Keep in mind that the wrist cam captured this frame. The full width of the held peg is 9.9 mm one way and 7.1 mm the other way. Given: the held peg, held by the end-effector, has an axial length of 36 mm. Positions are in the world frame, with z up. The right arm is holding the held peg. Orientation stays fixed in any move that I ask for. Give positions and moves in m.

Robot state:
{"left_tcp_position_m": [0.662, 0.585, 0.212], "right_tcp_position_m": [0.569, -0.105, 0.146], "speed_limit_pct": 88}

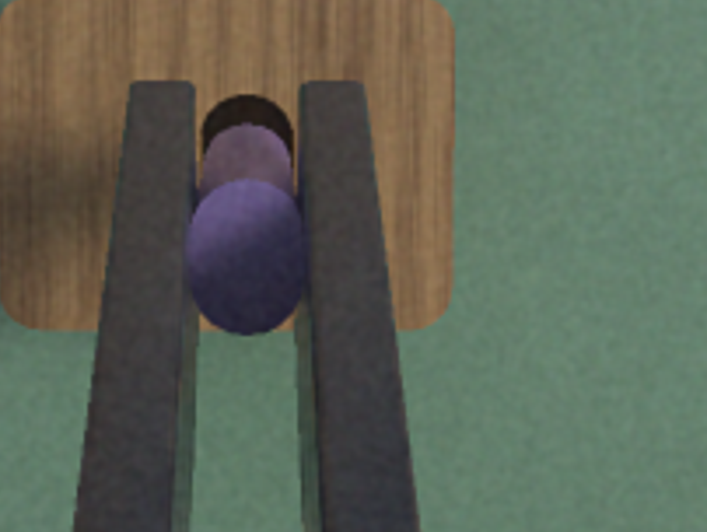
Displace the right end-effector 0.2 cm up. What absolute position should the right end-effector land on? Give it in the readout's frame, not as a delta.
[0.569, -0.105, 0.148]
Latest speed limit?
88%
